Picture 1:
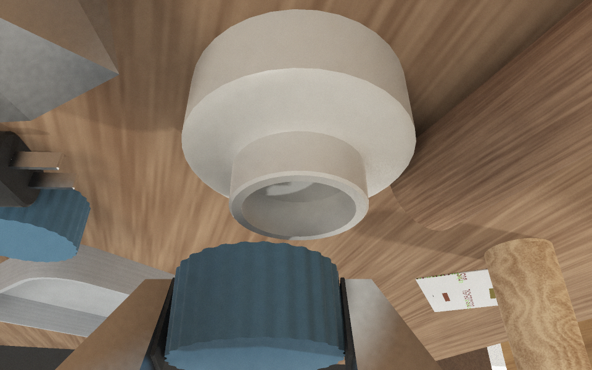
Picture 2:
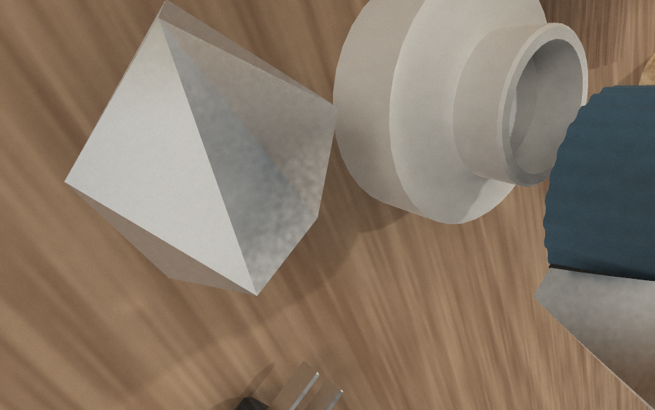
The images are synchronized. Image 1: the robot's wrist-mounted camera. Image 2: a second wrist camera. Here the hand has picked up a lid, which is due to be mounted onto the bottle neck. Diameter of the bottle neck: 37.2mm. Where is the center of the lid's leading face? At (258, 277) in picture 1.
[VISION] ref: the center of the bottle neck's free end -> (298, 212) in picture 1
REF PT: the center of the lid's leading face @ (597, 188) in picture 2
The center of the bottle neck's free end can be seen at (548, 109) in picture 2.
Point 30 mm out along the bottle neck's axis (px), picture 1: (299, 327)
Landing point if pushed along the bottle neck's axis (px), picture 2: (537, 176)
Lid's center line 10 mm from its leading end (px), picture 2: (650, 197)
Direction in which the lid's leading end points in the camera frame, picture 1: [-0.03, -0.83, 0.55]
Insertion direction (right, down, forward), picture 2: [-0.59, -0.26, 0.77]
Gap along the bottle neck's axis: 13.9 mm

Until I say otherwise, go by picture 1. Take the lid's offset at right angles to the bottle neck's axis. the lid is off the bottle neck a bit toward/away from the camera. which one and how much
away, 11.9 mm

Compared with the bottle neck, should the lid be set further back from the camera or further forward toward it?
Further forward

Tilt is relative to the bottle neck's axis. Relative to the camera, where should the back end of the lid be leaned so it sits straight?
Away from the camera

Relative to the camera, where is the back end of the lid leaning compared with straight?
Toward the camera
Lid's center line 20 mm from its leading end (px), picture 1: (256, 354)

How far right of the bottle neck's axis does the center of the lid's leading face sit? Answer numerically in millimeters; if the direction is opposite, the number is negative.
-10.5

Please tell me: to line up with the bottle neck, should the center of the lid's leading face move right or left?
Right
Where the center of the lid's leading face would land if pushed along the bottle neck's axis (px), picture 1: (260, 231)

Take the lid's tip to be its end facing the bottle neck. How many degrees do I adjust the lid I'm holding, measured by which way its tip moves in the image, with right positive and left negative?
2°

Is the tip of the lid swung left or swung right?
It's swung left.
